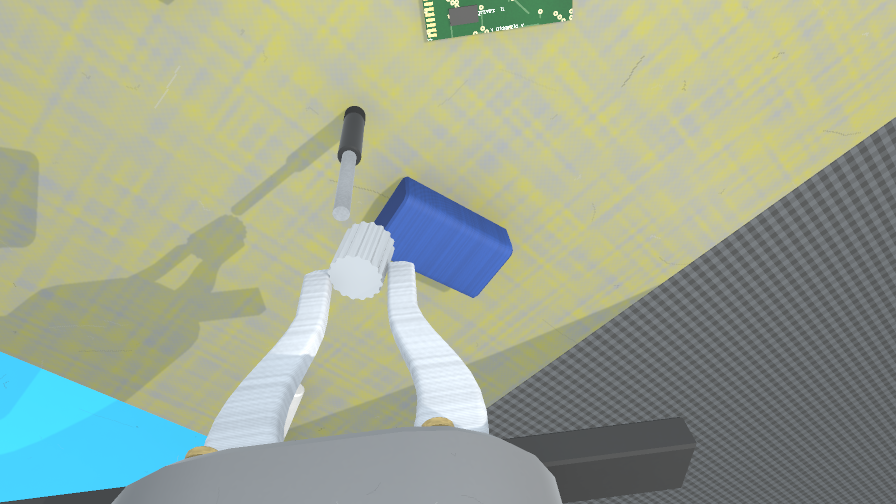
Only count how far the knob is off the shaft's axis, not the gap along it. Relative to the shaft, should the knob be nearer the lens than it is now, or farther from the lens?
Farther
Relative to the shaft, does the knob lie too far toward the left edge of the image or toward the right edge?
It lies too far toward the right edge.
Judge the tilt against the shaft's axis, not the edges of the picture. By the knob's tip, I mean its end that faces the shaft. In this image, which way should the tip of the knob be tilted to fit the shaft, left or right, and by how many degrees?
Left, 11 degrees
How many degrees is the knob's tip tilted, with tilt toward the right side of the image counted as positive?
11°
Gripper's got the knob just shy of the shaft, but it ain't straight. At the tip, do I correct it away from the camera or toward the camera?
Away
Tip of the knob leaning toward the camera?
Yes
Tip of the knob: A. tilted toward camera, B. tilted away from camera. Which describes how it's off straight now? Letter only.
A
